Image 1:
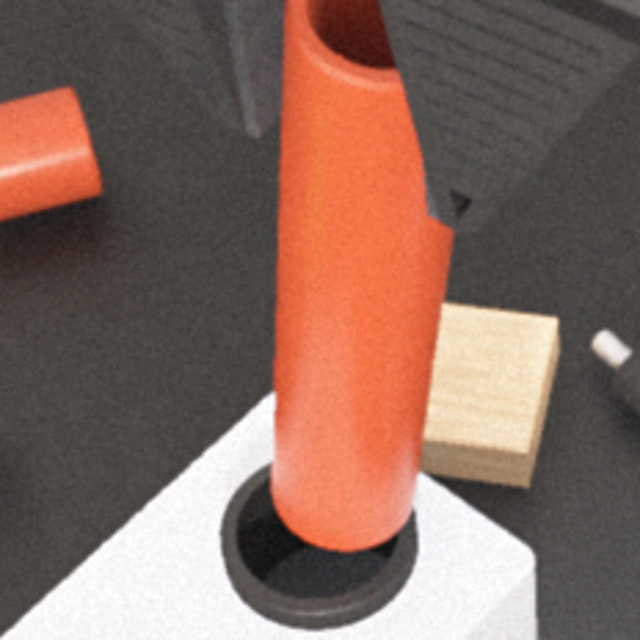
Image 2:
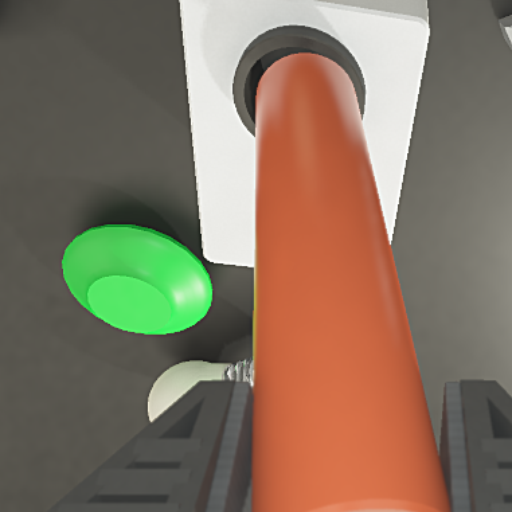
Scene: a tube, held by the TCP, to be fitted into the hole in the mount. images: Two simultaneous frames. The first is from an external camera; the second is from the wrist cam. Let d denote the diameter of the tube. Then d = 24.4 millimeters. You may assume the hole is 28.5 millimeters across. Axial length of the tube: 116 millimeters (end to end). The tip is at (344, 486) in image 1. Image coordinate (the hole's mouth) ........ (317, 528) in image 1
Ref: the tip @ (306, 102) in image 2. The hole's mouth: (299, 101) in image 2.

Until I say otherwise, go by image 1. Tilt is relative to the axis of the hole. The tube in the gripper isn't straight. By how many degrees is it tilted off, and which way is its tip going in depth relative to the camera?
5°, tip away from the camera

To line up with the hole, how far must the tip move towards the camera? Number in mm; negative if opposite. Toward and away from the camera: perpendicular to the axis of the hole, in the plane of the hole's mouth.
1

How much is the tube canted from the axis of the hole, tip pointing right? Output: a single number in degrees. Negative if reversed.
-7

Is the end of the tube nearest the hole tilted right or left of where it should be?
left

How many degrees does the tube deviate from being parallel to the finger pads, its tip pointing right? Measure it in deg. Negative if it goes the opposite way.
-9
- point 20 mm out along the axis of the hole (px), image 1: (305, 462)
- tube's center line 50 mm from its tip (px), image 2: (320, 224)
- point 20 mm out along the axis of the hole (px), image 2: (290, 141)
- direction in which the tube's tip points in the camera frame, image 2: [-0.15, -0.70, 0.69]
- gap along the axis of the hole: 10 mm
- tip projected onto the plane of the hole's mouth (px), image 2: (310, 84)
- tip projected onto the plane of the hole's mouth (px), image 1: (349, 518)
